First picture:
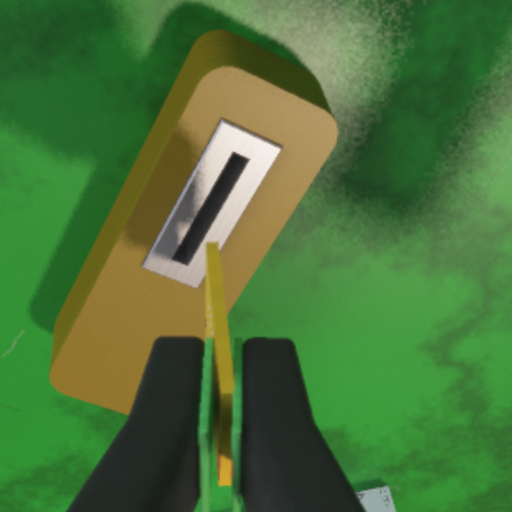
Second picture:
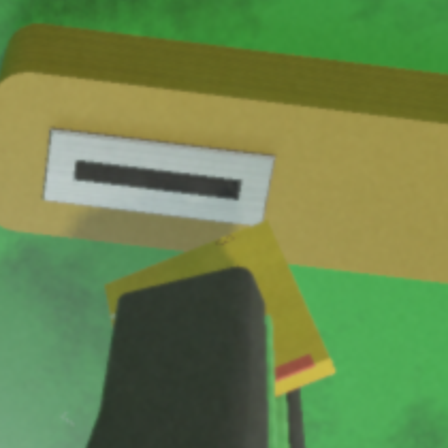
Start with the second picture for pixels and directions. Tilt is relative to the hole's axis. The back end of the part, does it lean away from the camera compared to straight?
No
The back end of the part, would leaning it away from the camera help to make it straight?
Yes
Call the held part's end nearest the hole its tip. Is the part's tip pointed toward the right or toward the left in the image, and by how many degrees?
Toward the left, 9°
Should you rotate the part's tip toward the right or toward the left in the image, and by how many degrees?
Toward the right, 9°
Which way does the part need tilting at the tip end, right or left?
Right
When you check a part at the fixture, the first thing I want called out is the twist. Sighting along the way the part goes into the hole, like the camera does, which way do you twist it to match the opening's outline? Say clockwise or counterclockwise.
clockwise
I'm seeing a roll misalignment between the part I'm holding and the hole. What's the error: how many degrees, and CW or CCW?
28° CCW
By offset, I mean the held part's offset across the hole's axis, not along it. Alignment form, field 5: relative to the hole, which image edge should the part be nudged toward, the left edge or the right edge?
Left edge
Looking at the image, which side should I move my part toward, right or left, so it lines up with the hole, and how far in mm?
Left, 4.3 mm
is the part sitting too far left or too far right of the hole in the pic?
too far right
